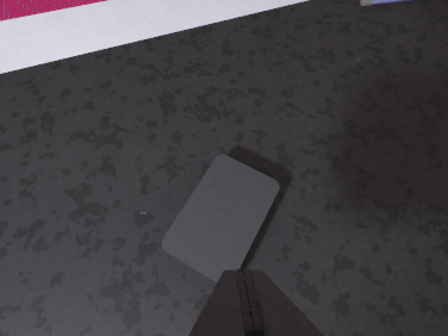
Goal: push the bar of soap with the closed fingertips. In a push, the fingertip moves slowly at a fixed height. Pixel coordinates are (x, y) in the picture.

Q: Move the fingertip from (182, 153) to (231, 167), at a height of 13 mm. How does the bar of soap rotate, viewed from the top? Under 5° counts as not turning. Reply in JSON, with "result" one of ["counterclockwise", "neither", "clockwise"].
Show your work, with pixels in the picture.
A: In the picture, it goes mostly right.
The center of mass is at (223, 218).
The push's line passes above the center of mass.
Pushing right, above the center of mass, turns it clockwise.
Answer: {"result": "clockwise"}
